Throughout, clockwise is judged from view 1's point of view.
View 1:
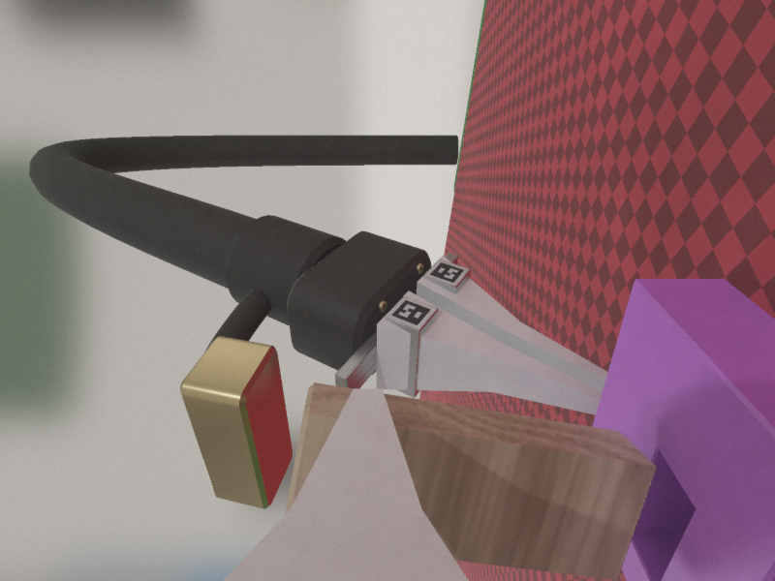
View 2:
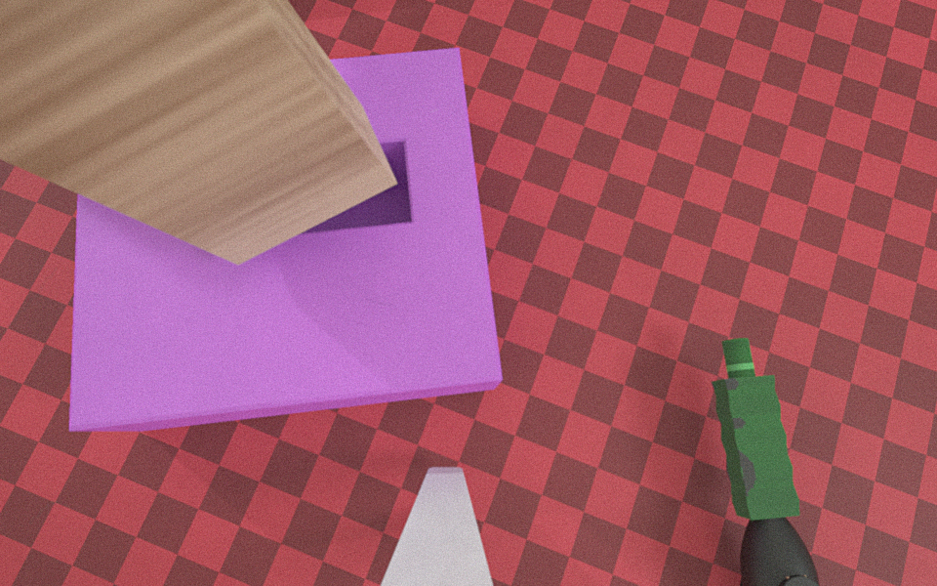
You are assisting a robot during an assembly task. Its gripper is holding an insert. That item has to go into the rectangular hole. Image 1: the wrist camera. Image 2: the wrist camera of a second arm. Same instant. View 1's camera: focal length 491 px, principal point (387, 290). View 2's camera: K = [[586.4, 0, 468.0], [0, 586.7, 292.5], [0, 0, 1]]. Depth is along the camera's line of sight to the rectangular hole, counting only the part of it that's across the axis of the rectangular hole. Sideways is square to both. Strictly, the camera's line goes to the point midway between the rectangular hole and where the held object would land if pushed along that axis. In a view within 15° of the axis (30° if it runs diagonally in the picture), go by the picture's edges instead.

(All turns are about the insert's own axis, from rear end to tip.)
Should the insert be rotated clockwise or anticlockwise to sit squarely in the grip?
clockwise
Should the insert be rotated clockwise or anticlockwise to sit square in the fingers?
clockwise
